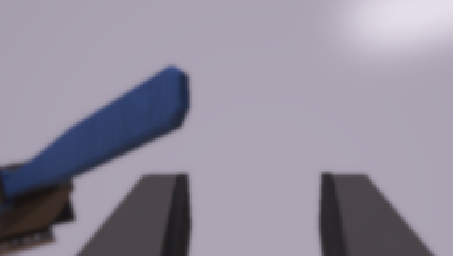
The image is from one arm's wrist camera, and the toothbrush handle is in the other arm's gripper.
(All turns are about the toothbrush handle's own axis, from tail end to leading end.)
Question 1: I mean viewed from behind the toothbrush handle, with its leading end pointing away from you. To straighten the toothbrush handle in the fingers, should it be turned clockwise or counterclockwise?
Clockwise
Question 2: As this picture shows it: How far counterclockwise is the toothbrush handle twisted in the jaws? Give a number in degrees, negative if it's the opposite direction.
-15
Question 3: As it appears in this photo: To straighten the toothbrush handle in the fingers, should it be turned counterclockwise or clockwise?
Counterclockwise
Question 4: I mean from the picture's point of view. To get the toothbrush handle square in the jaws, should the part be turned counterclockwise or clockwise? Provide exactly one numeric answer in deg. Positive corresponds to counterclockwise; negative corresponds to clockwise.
15
